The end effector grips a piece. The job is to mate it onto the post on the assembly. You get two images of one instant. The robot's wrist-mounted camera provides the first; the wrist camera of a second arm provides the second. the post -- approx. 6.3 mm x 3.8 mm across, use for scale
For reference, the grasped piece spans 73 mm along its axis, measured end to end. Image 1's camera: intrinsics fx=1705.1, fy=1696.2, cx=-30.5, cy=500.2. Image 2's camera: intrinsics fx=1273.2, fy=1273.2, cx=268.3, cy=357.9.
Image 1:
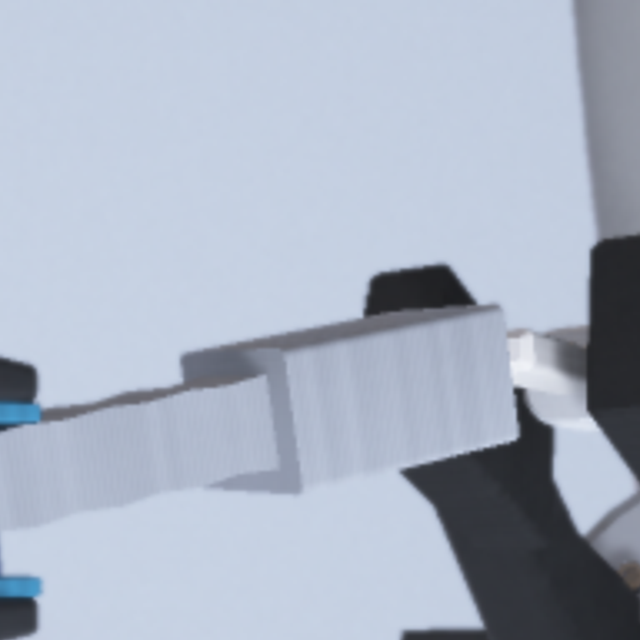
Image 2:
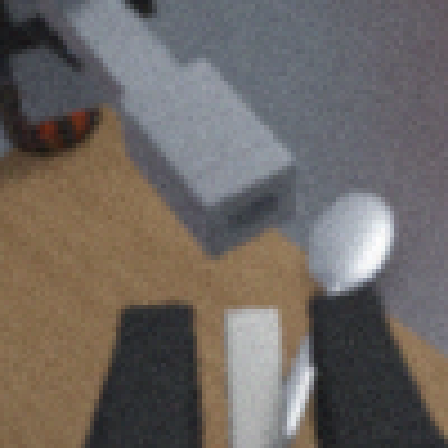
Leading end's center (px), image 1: (453, 373)
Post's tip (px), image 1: (494, 351)
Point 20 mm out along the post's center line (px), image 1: (415, 331)
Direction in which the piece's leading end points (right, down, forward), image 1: [0.88, -0.20, 0.44]
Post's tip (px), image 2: (250, 316)
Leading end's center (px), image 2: (253, 212)
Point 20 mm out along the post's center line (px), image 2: (243, 208)
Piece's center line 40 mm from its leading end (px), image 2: (96, 25)
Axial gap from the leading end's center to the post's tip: 15.1 mm
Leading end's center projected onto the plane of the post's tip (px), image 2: (259, 295)
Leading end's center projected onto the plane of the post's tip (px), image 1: (510, 385)
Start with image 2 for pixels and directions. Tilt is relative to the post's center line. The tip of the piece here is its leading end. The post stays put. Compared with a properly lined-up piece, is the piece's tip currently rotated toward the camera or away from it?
The tip is rotated 11.8° away from the camera.
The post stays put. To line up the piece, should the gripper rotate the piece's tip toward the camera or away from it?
Rotate the tip 11.8° toward the camera.
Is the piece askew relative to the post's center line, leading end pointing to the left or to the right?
Right
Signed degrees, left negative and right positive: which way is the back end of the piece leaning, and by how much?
-29.3°
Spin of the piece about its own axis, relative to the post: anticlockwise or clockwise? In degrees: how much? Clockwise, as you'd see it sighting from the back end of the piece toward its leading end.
Clockwise, 3.8 degrees
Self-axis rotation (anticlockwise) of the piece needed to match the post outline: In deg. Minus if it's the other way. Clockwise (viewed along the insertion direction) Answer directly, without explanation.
+3.8
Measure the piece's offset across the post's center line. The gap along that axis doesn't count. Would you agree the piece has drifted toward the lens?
Yes
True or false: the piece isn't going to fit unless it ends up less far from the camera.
False
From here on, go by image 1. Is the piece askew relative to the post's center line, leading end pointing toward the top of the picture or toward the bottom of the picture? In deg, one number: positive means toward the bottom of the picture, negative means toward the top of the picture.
-19.1
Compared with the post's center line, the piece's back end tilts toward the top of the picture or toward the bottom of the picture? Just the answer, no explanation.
Down
